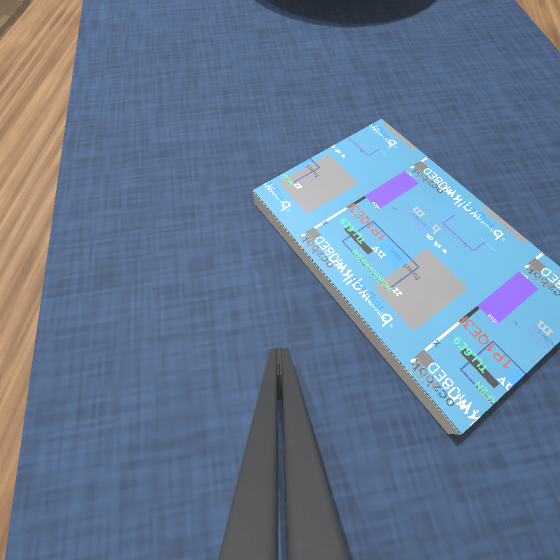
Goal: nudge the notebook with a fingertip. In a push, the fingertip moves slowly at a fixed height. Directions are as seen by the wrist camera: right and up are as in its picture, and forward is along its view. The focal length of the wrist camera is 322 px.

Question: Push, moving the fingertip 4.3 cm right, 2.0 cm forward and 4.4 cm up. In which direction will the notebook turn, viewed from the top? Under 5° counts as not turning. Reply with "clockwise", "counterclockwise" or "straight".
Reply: clockwise

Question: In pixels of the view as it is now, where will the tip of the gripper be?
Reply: (367, 257)
